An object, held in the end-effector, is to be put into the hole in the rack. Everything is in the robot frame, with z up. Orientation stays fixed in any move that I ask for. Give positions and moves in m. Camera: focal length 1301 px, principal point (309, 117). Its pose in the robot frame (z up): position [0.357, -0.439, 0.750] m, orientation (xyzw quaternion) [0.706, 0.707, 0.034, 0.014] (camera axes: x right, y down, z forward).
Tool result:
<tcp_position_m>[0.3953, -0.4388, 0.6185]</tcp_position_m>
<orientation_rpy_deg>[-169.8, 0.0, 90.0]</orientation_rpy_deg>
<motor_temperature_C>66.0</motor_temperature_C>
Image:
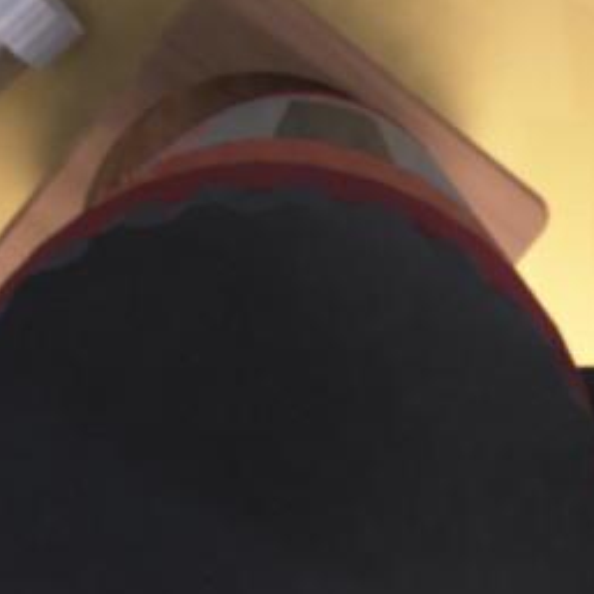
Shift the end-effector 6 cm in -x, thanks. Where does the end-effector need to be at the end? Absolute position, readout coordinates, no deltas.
[0.3353, -0.4388, 0.6185]
